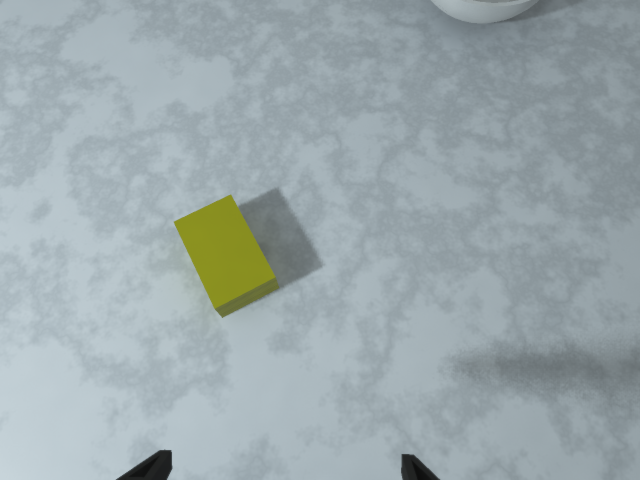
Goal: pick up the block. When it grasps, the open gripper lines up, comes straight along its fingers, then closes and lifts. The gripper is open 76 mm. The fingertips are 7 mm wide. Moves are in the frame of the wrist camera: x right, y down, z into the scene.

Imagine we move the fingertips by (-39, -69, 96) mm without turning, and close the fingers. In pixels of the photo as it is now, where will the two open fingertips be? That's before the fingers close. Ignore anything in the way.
(155, 246) and (297, 247)

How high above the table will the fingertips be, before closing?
19 mm

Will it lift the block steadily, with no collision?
No.
